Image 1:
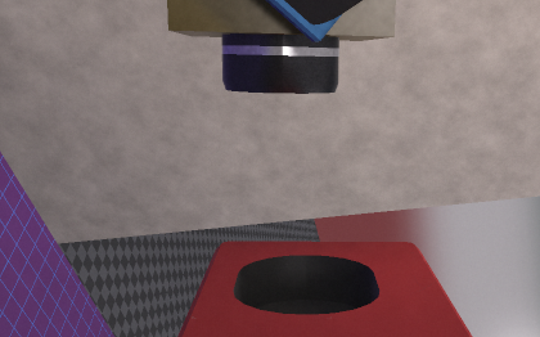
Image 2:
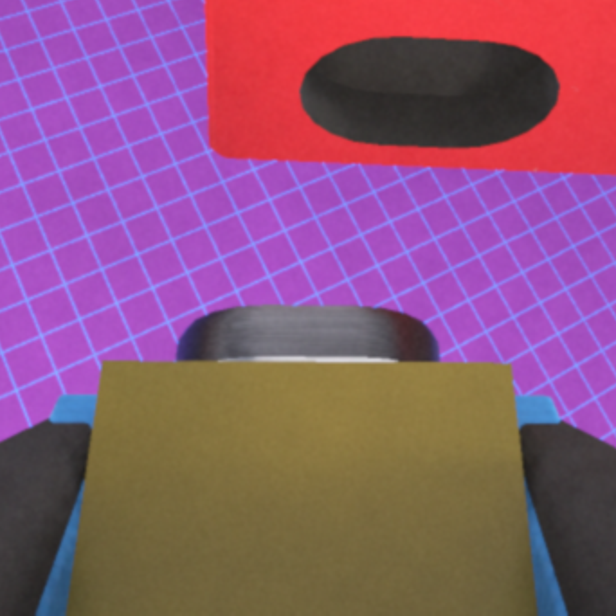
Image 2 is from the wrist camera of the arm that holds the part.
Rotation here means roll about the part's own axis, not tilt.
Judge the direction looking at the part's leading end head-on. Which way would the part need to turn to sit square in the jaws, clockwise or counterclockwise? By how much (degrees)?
0°
